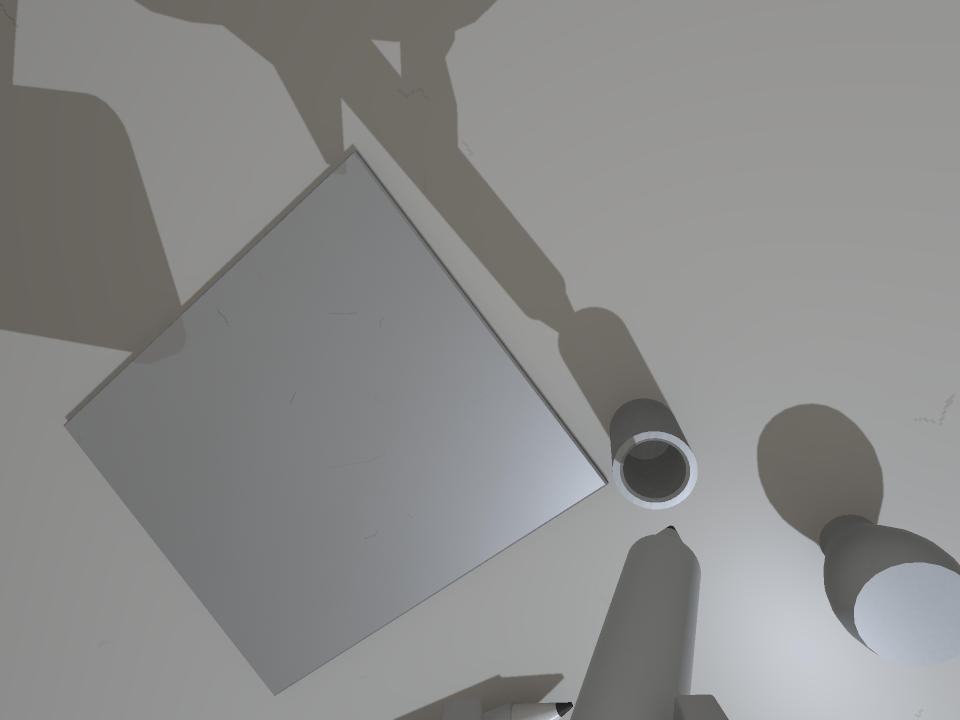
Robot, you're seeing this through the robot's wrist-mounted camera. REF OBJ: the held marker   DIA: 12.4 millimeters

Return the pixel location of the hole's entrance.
(654, 470)

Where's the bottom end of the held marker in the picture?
(671, 528)

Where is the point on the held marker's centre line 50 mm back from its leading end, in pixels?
(634, 700)

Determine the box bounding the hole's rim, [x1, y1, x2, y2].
[623, 441, 686, 499]

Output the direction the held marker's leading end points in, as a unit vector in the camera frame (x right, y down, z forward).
[0.39, -0.15, 0.91]

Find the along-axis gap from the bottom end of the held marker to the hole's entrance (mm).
8.8 mm

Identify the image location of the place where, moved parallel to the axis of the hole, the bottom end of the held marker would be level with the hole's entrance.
(666, 509)

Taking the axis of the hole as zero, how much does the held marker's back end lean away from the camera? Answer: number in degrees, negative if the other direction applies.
-4

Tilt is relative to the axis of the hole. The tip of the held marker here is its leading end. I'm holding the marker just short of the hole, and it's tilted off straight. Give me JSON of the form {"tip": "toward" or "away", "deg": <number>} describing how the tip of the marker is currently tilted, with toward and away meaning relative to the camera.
{"tip": "away", "deg": 4}

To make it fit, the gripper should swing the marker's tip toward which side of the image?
Left

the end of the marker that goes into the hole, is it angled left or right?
right

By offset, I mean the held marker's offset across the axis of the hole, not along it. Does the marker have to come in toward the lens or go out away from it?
in

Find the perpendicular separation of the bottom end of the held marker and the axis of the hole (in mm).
9.0 mm
